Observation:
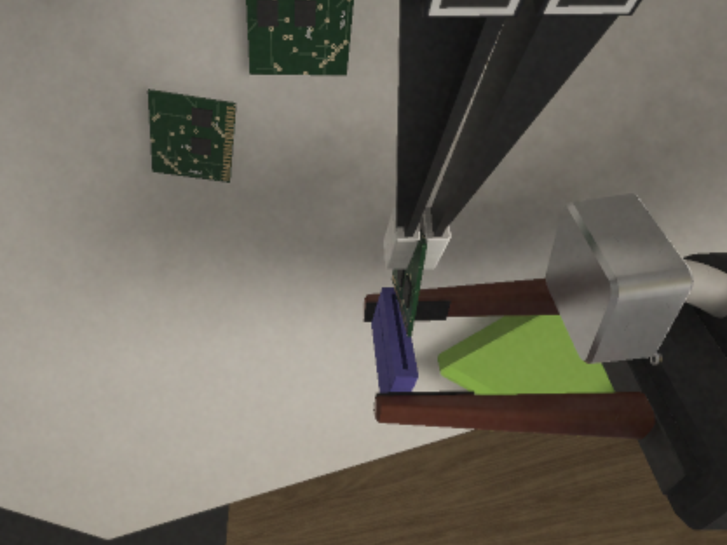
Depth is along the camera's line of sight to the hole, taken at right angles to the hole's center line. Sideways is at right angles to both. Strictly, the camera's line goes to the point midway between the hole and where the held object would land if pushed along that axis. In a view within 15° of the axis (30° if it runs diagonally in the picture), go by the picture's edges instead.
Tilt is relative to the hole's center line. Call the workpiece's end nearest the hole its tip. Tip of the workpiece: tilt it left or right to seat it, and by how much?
Left by 8.7°

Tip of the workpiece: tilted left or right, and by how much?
Right by 8.7°

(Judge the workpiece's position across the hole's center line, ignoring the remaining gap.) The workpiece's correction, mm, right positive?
2.2 mm

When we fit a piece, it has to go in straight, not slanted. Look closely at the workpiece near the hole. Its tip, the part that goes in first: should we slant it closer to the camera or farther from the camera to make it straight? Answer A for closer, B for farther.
B

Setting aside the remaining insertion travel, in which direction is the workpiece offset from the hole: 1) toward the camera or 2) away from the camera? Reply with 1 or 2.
2

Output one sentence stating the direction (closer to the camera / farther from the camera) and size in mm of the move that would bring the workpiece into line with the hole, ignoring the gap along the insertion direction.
Move it 8.4 mm closer to the camera.
